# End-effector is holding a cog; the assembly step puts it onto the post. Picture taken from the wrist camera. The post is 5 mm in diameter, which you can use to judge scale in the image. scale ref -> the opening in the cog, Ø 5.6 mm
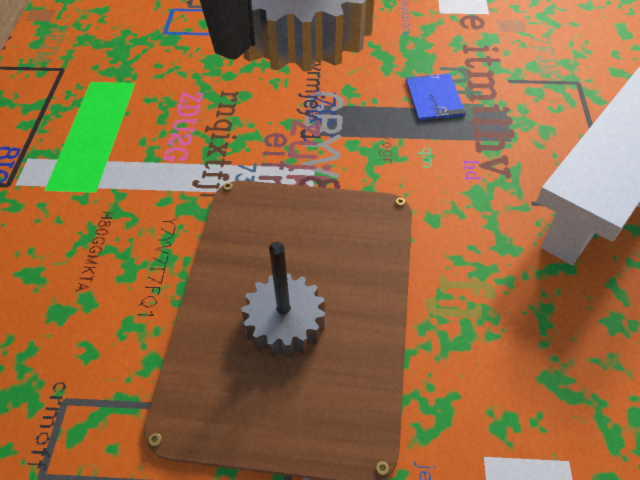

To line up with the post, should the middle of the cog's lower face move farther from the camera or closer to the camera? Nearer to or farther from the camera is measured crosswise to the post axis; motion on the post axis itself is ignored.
Farther
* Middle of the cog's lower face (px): (298, 25)
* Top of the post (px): (276, 245)
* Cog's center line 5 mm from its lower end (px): (297, 4)
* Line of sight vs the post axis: 36.9 degrees
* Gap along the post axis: 86.0 mm
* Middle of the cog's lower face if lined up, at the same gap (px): (250, 11)
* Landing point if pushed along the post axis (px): (309, 258)
